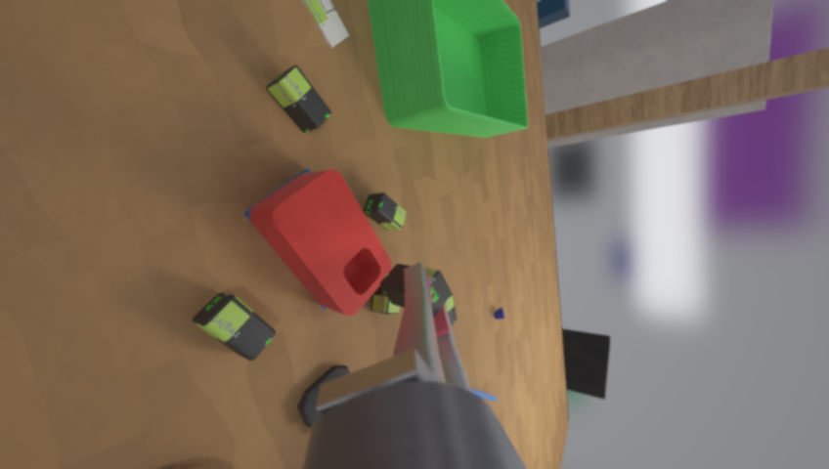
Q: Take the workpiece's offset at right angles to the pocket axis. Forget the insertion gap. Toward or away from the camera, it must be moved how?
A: Away from the camera
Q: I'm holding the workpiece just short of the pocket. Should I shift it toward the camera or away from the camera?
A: I should shift it away from the camera.
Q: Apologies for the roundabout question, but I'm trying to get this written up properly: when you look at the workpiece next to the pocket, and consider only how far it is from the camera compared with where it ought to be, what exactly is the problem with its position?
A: It's too close to the camera
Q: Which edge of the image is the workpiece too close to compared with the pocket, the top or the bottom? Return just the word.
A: bottom
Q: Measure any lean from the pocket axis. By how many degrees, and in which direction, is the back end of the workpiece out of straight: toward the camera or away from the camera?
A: 4°, toward the camera
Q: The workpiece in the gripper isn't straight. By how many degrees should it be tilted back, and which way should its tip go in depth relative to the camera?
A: 4°, tip toward the camera
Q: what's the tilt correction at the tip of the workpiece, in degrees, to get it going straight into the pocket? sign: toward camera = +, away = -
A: +4°
